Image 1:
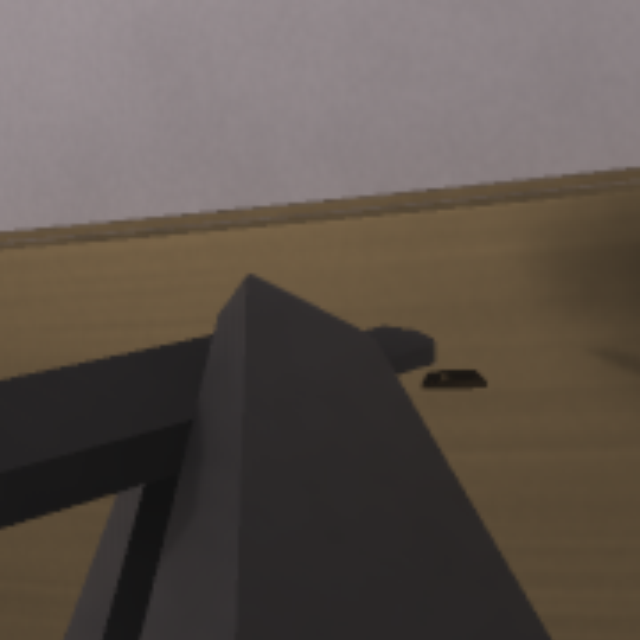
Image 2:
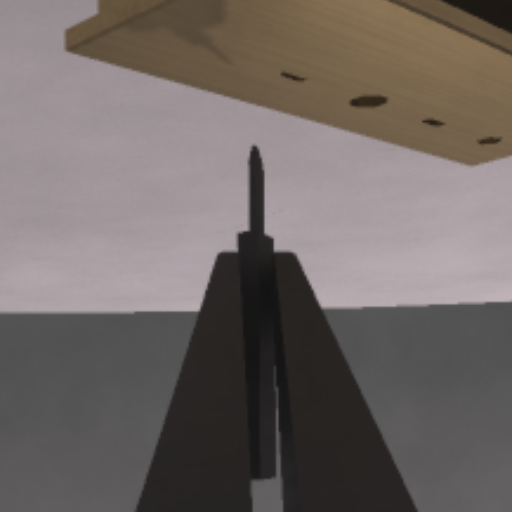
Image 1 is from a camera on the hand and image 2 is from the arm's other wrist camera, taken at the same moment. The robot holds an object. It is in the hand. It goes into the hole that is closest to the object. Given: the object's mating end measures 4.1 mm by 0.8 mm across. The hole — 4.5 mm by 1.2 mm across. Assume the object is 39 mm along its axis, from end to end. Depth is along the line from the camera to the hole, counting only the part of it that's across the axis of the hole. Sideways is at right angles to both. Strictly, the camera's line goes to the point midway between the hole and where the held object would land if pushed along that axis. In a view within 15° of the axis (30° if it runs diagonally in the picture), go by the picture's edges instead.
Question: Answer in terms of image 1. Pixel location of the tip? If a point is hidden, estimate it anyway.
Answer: (423, 336)

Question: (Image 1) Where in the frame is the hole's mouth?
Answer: (452, 379)

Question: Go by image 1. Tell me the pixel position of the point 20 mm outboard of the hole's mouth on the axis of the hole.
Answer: (269, 464)

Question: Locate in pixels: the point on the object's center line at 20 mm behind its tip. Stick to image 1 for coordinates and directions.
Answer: (205, 397)

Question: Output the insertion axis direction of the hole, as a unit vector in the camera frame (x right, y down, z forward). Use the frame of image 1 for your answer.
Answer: [0.59, -0.07, 0.81]

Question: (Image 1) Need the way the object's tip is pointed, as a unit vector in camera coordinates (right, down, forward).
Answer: [0.60, -0.02, 0.80]

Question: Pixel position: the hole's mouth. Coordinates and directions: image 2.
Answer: (292, 77)

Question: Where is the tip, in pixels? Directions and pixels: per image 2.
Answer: (255, 146)

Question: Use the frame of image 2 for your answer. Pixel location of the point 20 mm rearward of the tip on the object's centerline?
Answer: (256, 314)

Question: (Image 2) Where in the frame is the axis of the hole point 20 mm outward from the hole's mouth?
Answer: (302, 239)

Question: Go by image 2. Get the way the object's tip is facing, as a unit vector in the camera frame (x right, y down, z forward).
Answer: [0.00, -0.97, 0.26]

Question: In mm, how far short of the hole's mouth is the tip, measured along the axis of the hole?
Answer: 8.3 mm

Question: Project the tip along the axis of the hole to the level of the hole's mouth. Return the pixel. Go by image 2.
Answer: (251, 81)

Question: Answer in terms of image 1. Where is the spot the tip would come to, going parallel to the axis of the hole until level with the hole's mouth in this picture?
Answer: (489, 309)

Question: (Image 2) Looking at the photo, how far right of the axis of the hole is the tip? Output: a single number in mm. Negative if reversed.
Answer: -5.0

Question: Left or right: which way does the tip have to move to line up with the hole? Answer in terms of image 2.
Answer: Right

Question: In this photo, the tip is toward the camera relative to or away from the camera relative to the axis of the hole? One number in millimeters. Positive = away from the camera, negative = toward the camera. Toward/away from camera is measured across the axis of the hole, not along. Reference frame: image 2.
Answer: 0.5

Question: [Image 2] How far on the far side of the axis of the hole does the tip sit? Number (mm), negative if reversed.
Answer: 0.5

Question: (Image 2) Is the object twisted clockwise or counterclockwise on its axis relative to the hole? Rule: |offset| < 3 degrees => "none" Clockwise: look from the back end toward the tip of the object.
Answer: Clockwise

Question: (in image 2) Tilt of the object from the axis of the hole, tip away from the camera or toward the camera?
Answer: Toward

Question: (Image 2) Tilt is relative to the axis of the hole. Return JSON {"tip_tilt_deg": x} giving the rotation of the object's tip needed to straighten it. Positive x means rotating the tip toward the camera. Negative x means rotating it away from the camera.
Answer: {"tip_tilt_deg": -2.3}

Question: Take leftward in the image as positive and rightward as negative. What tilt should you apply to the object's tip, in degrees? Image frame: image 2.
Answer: 2.2°

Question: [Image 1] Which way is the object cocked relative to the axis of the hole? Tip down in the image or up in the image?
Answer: Down

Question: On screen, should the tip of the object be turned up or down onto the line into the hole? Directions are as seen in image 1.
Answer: up
